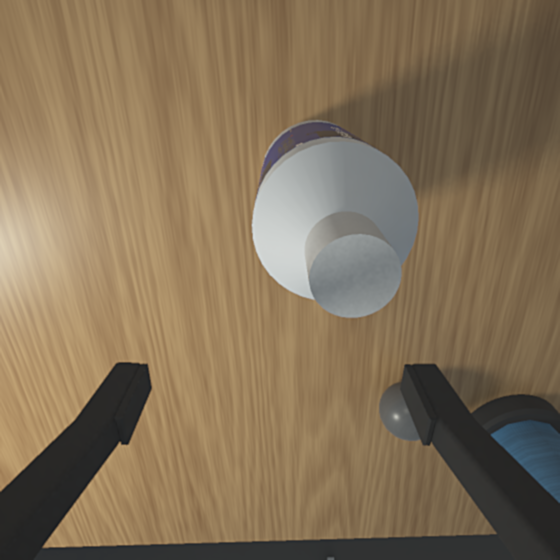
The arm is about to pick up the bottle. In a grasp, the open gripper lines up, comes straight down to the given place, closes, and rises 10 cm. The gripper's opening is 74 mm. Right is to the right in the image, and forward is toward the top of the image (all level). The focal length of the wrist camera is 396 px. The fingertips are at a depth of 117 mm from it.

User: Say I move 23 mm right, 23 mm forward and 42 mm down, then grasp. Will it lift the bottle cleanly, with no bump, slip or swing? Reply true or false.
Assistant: true

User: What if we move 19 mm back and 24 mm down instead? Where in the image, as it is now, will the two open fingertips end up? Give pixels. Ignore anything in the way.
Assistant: (177, 373) and (376, 373)

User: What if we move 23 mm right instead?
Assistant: (228, 375) and (478, 376)

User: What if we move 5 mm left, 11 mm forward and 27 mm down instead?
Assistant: (155, 298) and (370, 299)

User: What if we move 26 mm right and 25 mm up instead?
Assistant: (229, 442) and (537, 442)
